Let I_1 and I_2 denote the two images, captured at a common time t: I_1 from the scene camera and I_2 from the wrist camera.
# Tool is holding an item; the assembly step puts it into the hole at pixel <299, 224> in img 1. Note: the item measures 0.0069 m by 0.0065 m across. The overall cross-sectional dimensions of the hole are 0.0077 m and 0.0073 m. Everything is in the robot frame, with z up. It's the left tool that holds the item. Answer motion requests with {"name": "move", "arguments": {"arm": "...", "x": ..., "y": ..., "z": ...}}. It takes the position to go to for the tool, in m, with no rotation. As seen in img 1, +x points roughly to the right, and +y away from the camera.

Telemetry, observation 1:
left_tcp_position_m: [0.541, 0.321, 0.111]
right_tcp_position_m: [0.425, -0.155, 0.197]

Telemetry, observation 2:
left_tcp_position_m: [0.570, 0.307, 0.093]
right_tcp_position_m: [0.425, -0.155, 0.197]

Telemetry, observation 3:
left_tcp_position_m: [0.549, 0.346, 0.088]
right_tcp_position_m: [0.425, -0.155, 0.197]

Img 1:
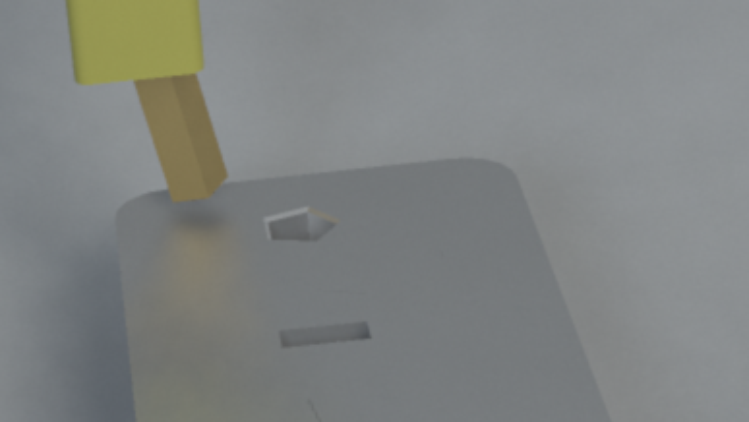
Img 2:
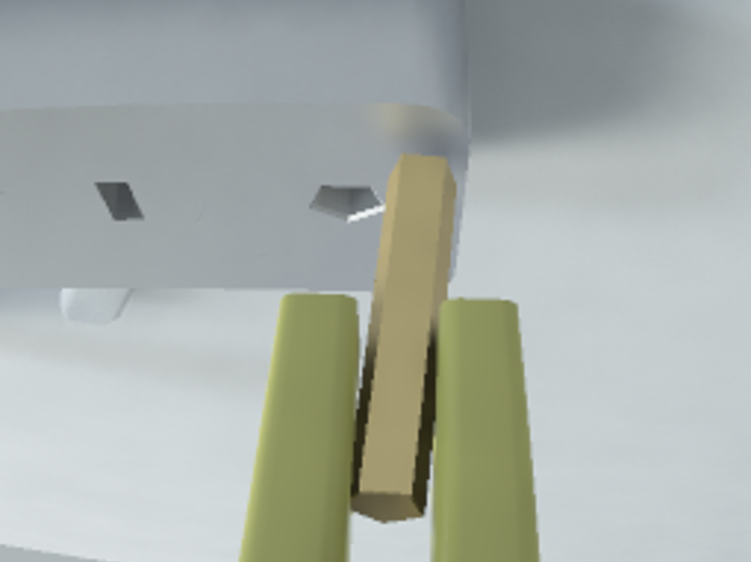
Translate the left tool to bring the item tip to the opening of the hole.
{"name": "move", "arguments": {"arm": "left", "x": 0.559, "y": 0.337, "z": 0.086}}
